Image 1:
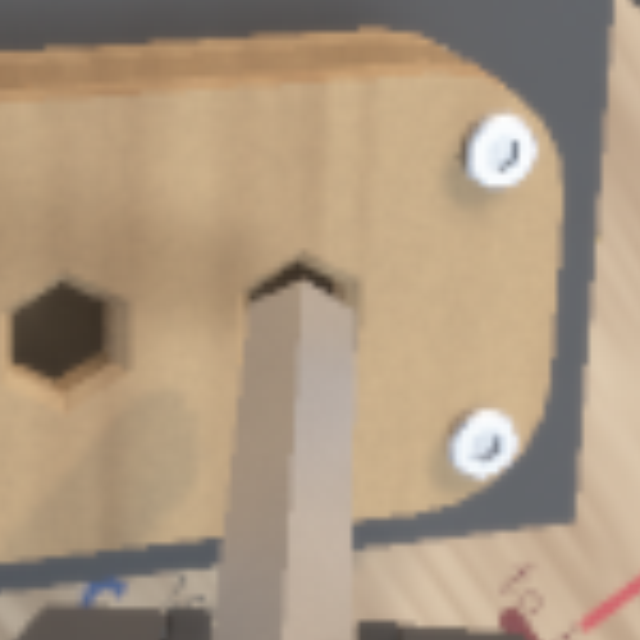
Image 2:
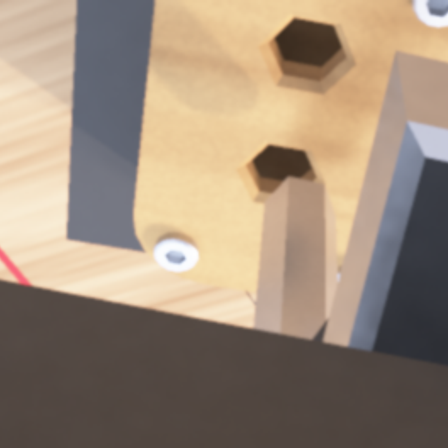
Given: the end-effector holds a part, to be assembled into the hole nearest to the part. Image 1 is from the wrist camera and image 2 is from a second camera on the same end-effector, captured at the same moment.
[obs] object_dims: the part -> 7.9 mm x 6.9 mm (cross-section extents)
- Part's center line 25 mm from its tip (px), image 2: (297, 315)
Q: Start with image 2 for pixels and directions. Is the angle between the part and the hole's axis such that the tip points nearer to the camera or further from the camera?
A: Further
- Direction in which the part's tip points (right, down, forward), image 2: [-0.01, -0.56, 0.83]
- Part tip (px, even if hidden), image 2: (300, 208)
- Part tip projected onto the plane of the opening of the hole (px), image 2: (303, 163)
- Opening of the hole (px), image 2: (281, 176)
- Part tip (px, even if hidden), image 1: (299, 332)
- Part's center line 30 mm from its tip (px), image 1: (287, 549)
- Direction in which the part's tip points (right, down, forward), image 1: [0.06, -0.39, 0.92]
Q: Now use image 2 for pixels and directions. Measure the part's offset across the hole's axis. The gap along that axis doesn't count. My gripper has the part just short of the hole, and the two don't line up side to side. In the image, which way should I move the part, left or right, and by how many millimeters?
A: Left, 2.4 mm
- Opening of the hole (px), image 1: (299, 320)
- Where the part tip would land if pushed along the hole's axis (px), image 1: (266, 295)
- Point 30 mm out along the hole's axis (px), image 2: (264, 379)
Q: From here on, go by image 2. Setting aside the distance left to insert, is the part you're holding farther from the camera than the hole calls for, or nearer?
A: Nearer
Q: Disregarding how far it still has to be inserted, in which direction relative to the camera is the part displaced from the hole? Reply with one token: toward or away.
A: toward
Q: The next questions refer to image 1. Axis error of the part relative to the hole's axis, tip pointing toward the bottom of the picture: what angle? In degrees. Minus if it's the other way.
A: -1
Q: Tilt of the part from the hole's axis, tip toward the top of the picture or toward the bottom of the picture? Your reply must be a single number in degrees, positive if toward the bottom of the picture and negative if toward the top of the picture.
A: -1
